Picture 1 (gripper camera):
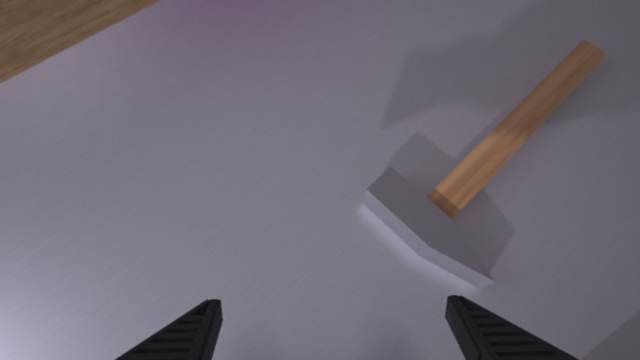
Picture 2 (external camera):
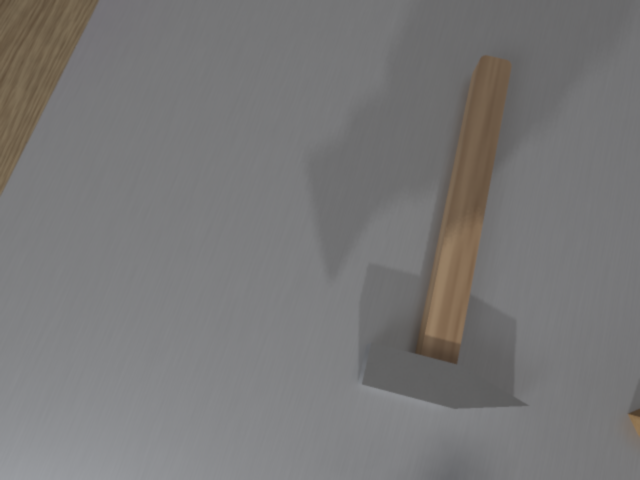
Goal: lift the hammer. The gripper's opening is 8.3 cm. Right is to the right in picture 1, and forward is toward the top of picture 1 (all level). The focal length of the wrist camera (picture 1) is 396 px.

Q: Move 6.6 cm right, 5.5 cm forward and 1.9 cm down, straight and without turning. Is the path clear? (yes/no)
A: yes

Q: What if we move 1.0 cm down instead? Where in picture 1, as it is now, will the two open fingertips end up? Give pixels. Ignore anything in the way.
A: (227, 312) and (437, 309)

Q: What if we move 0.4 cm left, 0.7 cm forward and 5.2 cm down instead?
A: (235, 308) and (402, 305)

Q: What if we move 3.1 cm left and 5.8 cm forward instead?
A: (163, 166) and (357, 165)

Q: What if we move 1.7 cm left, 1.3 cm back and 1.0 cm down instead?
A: (178, 349) and (398, 344)
